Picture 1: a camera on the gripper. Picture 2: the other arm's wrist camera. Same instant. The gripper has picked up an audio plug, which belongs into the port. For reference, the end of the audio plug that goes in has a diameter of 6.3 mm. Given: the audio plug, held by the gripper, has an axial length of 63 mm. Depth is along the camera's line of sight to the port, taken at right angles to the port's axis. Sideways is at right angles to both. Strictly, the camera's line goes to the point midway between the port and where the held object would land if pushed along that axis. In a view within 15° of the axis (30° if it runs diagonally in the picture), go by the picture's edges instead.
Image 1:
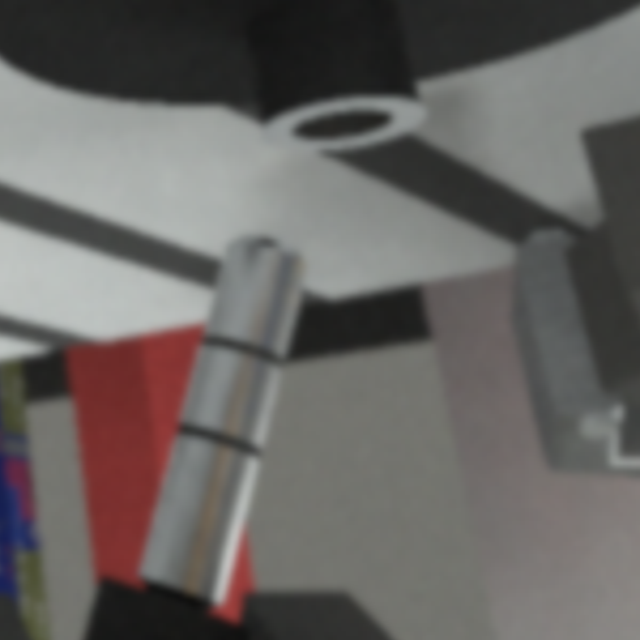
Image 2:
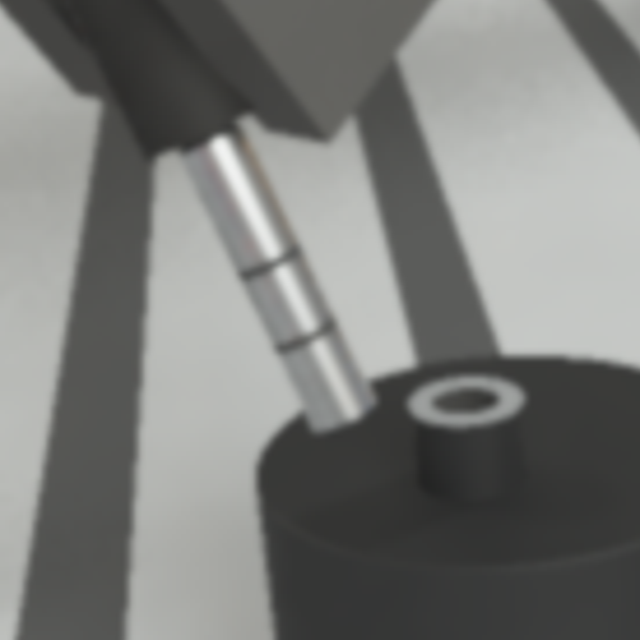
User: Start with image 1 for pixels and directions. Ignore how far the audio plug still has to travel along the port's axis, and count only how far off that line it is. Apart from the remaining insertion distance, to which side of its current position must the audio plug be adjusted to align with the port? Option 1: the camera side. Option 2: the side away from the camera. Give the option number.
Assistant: 1
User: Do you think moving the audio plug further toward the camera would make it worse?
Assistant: No
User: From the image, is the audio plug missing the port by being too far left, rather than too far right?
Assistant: Yes
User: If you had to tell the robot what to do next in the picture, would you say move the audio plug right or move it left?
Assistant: I'd say move it right.
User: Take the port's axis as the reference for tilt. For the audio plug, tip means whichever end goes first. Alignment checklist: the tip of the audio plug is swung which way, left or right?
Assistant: right
